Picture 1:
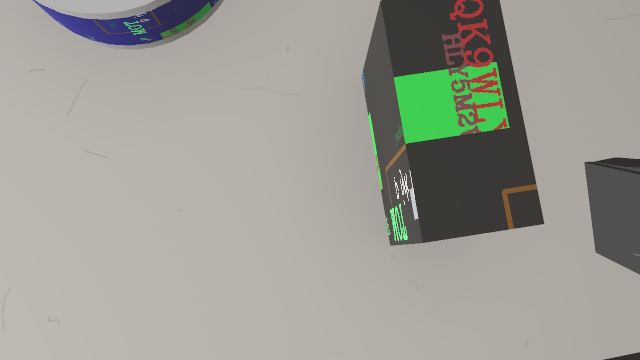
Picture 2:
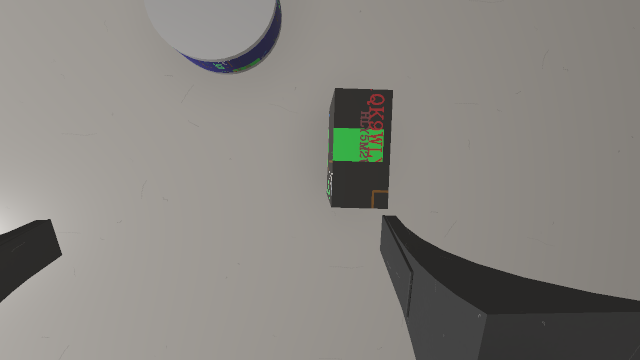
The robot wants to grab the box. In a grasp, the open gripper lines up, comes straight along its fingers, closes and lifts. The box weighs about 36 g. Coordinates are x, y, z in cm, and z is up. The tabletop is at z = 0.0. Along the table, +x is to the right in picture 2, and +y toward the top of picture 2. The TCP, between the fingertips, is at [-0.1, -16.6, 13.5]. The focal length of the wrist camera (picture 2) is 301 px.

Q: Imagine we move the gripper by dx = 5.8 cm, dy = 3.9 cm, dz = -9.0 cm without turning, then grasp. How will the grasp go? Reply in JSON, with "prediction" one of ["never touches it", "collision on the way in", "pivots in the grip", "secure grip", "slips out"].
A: {"prediction": "secure grip"}
